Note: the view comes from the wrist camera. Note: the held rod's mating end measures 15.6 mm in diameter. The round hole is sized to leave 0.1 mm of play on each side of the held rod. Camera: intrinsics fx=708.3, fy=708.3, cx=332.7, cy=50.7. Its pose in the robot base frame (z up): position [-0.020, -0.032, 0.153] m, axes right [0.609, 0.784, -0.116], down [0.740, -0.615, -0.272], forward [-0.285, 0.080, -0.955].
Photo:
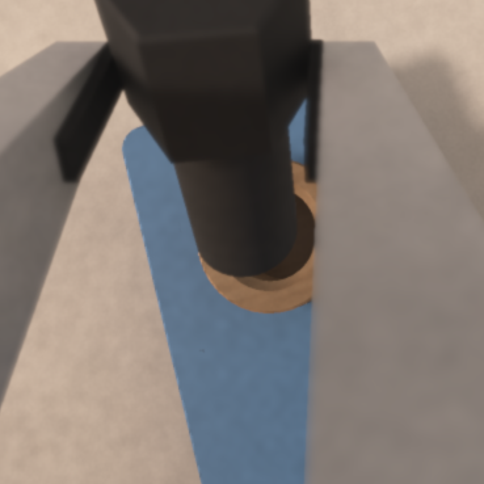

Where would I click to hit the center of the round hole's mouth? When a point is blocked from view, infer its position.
(269, 233)
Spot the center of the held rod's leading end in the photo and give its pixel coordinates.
(247, 234)
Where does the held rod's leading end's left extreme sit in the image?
(205, 232)
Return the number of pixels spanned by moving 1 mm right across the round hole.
5.7
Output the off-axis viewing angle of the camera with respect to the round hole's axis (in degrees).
12
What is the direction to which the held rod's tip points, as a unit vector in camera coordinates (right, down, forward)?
[0.01, 0.71, 0.70]
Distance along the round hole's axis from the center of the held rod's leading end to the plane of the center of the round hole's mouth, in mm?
Hard to tell from nearly end-on: roughly 11 to 24 mm. A side view would help.
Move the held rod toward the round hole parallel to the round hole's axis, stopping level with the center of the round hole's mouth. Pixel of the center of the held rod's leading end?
(265, 236)
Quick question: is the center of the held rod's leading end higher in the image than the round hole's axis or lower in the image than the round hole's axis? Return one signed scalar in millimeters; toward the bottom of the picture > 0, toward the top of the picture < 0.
0
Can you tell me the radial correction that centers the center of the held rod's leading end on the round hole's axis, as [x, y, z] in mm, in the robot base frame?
[0.1, 0.9, 0.0]
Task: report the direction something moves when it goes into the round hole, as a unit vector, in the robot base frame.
[0.00, 0.00, -1.00]
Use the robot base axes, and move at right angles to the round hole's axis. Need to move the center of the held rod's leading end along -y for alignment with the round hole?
No
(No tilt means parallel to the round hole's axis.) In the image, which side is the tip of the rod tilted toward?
Left
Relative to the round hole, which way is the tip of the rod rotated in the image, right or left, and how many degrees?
Left, 5 degrees
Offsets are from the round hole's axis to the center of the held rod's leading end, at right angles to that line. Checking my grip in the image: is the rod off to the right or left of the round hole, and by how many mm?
Left, 1 mm
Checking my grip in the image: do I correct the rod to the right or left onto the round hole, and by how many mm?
Right, 1 mm
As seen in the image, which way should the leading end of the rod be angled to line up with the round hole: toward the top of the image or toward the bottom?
top
